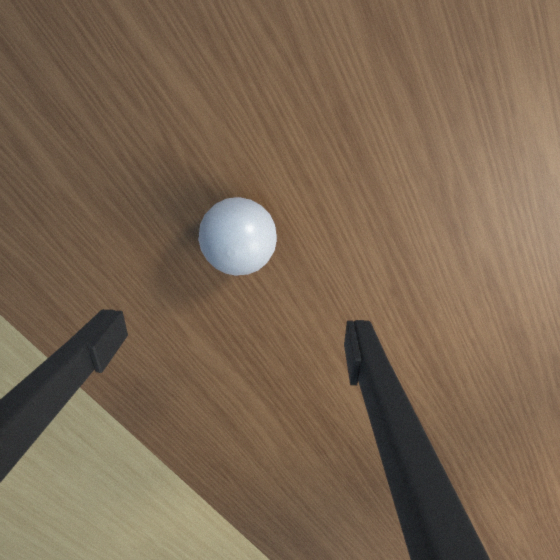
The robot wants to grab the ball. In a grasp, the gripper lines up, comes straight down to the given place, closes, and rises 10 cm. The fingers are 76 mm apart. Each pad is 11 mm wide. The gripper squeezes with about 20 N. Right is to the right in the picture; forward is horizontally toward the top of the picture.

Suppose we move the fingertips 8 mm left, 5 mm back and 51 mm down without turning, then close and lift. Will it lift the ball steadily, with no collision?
No.
